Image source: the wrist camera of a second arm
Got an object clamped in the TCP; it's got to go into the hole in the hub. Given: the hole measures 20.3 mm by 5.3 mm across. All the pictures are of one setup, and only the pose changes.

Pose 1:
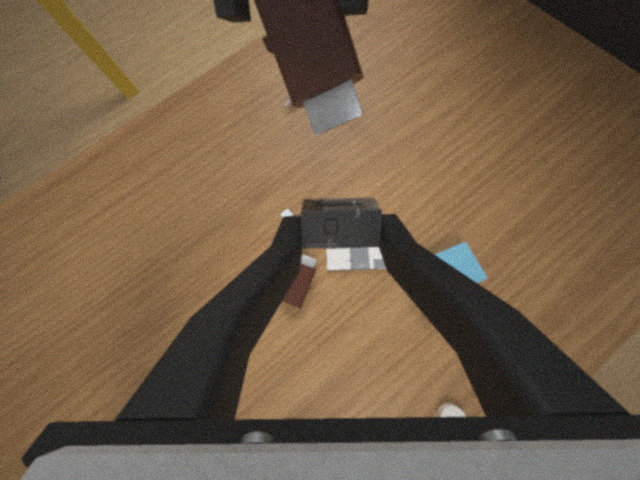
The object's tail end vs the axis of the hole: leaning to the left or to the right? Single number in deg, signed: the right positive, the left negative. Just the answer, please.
-20.0
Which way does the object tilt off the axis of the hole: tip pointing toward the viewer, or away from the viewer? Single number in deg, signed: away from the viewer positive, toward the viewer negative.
-8.6
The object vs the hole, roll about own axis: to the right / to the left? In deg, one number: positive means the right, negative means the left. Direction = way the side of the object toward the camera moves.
-14.9
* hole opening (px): [339, 203]
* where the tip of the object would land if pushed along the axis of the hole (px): [339, 199]
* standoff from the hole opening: 29.4 mm

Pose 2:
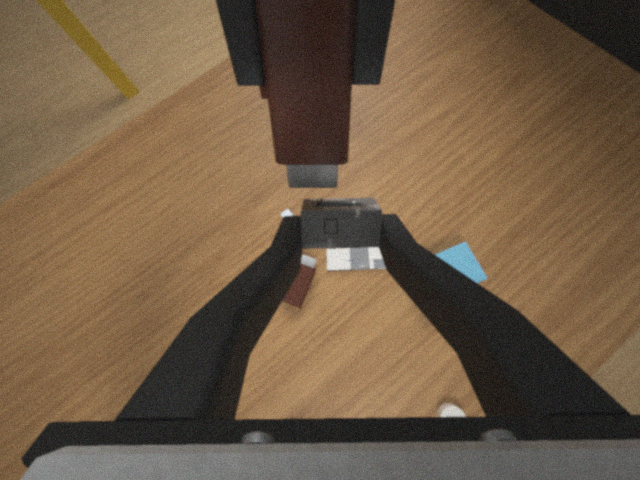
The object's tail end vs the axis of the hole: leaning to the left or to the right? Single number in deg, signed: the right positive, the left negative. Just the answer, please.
0.5
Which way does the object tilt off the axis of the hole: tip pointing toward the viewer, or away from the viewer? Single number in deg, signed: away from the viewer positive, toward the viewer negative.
16.8
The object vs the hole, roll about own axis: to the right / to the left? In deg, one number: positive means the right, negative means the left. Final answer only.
-2.9
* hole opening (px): [339, 203]
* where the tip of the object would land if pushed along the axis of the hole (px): [313, 201]
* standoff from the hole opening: 6.9 mm

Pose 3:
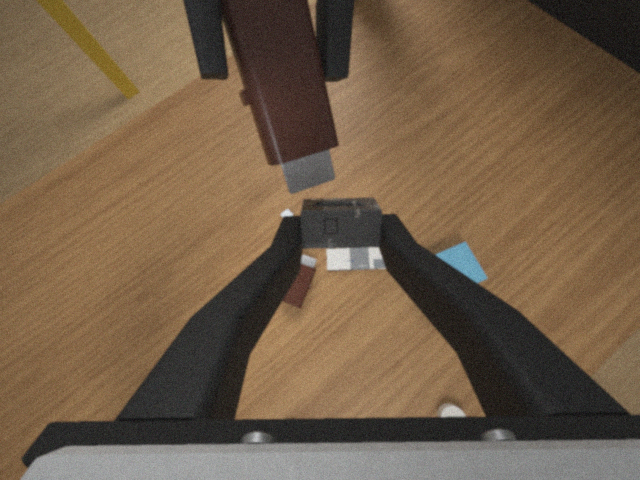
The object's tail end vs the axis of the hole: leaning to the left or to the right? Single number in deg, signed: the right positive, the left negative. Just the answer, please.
-12.9
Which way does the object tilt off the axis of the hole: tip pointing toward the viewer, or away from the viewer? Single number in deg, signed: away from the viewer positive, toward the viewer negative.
-0.8
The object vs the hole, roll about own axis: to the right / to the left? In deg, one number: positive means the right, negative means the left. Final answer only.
21.9
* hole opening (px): [339, 203]
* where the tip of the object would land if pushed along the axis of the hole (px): [312, 203]
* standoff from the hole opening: 7.3 mm

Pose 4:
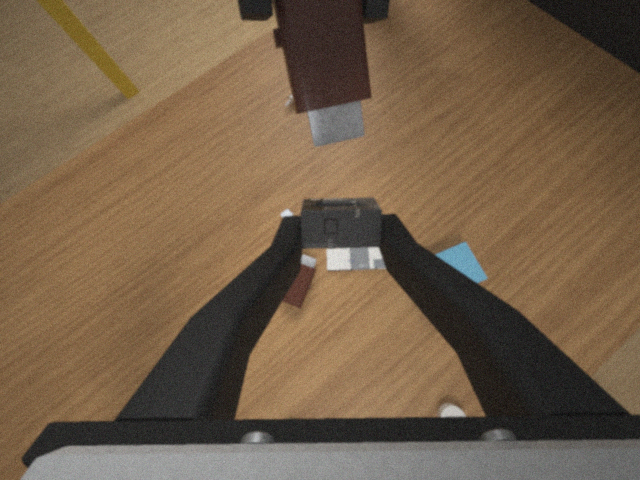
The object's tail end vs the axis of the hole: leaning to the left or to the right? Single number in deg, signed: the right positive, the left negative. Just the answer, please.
-9.7
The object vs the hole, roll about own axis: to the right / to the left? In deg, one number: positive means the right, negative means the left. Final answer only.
9.9
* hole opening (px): [339, 203]
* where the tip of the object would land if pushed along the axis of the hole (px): [338, 201]
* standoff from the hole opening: 23.9 mm

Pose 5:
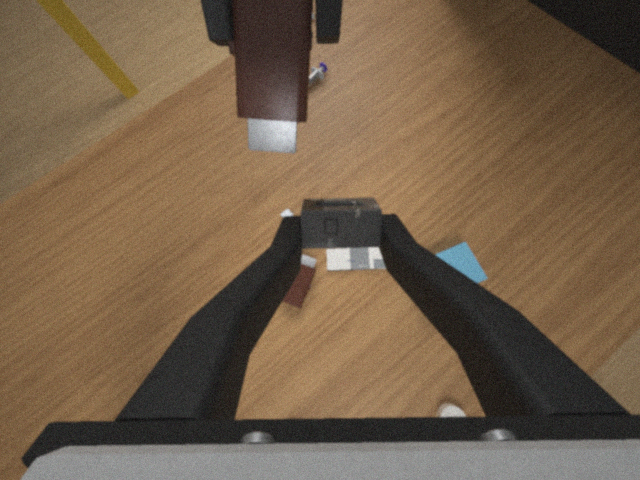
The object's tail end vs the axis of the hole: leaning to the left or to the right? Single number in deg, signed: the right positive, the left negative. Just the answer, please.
5.4
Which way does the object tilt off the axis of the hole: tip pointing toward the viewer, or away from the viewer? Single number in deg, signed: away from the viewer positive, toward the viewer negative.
0.8
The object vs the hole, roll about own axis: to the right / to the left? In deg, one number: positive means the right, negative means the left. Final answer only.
0.0
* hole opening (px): [339, 203]
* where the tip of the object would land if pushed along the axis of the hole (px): [276, 195]
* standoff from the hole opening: 19.5 mm

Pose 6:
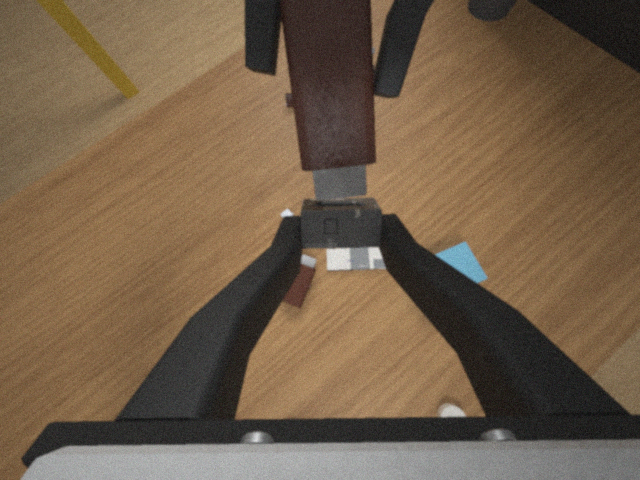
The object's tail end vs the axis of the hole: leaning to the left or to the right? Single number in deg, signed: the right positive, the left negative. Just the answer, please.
-5.1
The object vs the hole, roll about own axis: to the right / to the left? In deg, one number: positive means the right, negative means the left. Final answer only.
0.0
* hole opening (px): [339, 203]
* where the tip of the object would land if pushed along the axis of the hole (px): [340, 205]
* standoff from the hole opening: 3.8 mm

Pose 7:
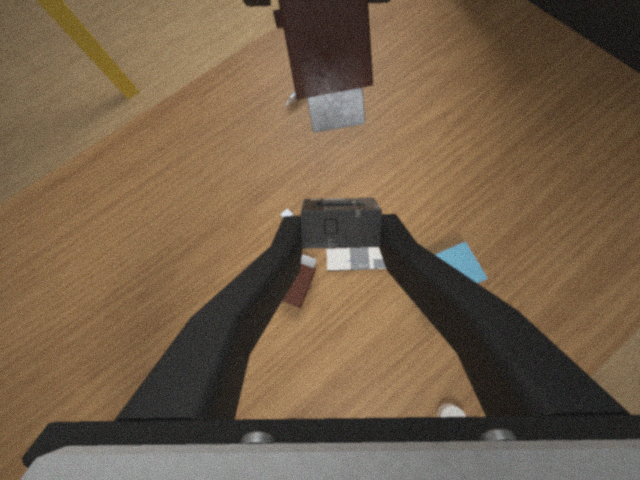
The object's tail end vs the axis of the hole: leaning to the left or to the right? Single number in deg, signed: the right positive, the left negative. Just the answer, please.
-7.8
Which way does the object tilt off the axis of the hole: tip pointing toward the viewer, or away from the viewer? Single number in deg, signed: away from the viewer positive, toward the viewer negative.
6.6
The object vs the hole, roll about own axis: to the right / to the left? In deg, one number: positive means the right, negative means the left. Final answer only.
0.0
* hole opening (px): [339, 203]
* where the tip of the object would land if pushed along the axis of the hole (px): [338, 200]
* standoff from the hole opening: 28.8 mm
